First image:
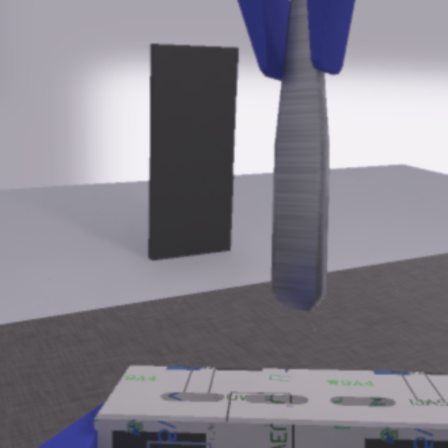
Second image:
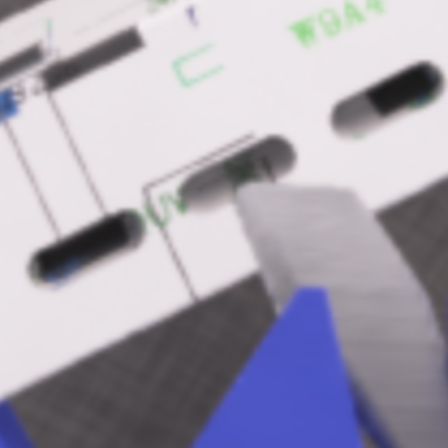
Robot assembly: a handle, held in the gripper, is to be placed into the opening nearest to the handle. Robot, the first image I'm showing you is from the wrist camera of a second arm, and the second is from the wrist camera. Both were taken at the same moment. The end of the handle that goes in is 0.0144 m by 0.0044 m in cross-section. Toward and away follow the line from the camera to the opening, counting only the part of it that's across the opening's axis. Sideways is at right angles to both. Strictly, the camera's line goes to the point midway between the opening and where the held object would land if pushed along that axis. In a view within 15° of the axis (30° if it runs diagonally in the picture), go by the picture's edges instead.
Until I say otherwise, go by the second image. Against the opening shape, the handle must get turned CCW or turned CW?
CCW
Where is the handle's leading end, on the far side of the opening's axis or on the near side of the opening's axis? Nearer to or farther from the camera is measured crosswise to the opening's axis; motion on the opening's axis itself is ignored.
near side
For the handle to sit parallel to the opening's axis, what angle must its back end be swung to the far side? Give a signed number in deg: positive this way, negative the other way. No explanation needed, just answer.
3
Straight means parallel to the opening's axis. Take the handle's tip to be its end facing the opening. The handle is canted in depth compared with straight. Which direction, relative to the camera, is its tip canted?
Away from the camera
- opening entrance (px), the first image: [276, 399]
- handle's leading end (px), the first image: [297, 308]
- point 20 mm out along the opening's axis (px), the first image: [276, 317]
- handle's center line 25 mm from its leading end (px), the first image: [300, 205]
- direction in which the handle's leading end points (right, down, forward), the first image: [-0.02, 1.00, 0.04]
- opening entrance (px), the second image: [238, 175]
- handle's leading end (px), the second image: [293, 195]
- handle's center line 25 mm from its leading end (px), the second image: [328, 259]
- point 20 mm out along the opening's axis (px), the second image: [257, 227]
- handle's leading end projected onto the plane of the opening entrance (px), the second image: [269, 142]
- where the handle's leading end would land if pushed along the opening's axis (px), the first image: [297, 396]
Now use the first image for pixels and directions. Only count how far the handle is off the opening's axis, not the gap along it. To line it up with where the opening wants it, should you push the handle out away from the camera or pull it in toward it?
Pull in
